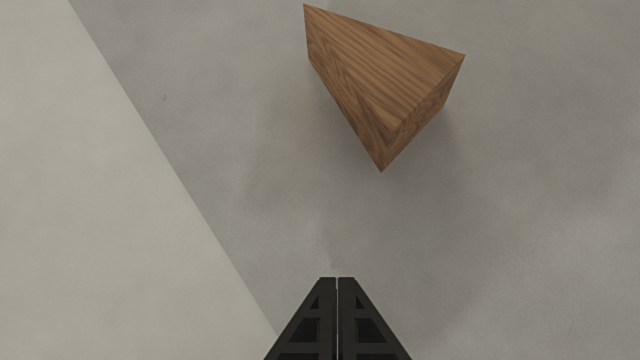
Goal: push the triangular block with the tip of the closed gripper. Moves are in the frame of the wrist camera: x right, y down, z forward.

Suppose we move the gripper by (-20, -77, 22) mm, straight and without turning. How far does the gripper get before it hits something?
All the way
